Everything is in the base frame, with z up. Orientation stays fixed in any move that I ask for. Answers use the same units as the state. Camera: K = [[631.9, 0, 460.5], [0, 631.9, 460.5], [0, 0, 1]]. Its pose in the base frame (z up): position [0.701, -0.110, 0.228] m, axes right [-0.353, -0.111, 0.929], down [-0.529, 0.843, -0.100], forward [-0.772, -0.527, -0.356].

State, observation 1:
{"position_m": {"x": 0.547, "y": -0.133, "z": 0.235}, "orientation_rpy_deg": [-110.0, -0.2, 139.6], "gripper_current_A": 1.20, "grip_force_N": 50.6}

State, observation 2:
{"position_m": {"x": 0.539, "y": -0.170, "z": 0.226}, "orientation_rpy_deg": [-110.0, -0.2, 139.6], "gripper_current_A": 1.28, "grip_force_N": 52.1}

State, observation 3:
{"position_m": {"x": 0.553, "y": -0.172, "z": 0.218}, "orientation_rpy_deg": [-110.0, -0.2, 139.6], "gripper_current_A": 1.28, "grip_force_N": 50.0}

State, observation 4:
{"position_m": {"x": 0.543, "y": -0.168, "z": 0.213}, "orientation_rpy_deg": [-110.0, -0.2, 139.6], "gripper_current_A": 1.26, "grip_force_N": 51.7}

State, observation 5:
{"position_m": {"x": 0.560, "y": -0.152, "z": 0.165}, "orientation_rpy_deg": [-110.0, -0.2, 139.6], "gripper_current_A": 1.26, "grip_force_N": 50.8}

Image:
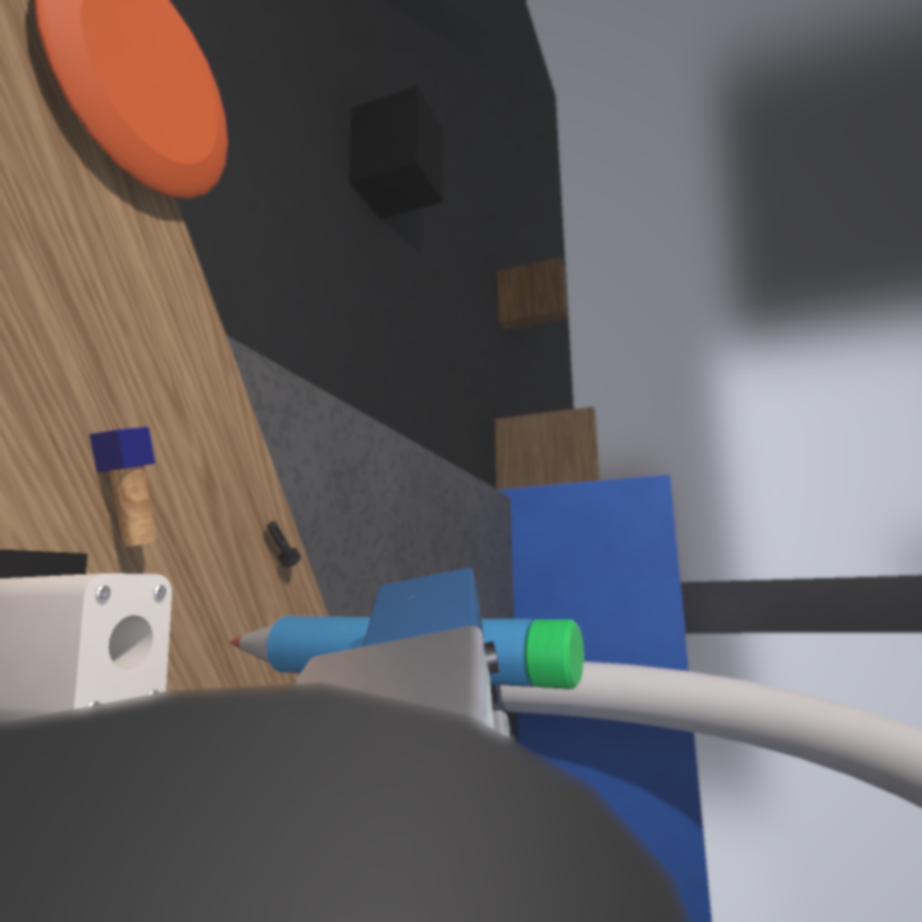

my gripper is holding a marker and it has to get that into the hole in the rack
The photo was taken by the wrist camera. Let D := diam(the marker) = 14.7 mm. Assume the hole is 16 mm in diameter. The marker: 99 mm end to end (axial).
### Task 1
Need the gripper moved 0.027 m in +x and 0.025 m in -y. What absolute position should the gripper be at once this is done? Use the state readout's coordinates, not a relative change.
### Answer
{"x": 0.587, "y": -0.177, "z": 0.165}

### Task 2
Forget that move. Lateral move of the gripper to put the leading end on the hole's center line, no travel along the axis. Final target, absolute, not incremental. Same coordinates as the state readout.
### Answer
{"x": 0.560, "y": -0.152, "z": 0.165}
